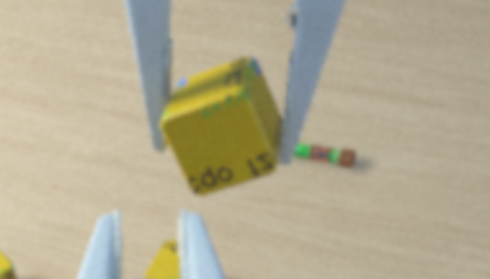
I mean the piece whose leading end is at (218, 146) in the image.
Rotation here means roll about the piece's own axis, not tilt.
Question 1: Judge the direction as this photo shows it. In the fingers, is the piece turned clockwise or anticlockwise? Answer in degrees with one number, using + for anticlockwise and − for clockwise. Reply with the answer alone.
27
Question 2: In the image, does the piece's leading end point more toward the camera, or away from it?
toward
